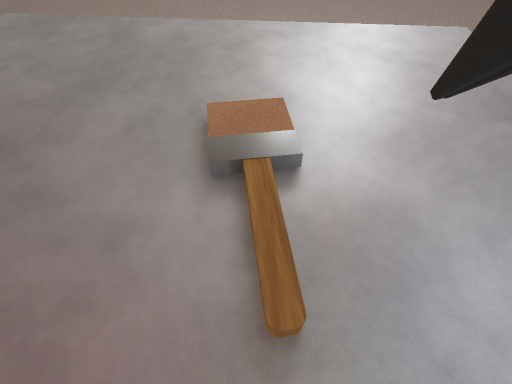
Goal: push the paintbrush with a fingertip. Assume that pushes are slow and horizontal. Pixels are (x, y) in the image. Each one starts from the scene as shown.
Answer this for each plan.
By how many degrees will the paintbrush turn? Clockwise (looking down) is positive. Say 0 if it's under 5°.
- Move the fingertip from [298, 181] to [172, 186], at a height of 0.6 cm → 48
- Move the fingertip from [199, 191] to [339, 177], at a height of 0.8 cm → -45
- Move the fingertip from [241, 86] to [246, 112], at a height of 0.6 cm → 0
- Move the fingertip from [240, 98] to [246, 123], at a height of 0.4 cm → 0
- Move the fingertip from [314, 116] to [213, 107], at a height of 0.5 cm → -34
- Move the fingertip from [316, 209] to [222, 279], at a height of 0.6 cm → 20
